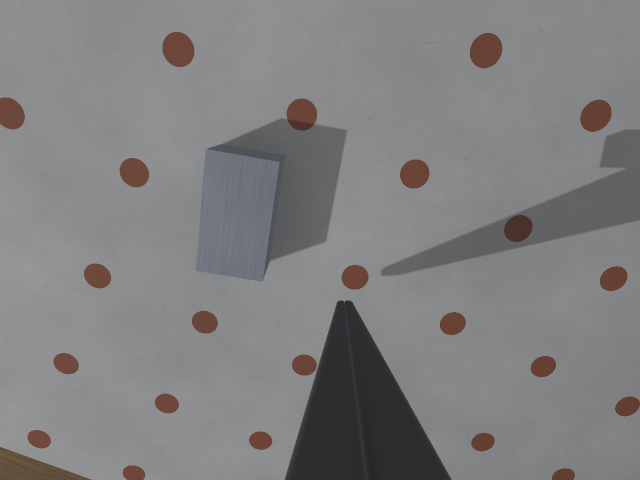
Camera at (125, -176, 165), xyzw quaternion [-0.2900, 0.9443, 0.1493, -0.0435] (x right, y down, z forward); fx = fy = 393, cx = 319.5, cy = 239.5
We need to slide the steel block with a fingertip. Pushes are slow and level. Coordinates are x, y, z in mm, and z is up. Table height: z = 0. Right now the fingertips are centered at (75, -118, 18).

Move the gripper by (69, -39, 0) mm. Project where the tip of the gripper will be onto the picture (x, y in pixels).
(251, 125)

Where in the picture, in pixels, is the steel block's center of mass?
(241, 211)

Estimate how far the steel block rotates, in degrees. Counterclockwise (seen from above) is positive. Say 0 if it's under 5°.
20

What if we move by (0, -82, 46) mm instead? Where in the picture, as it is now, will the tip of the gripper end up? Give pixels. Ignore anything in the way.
(543, 145)

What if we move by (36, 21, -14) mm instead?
(249, 283)
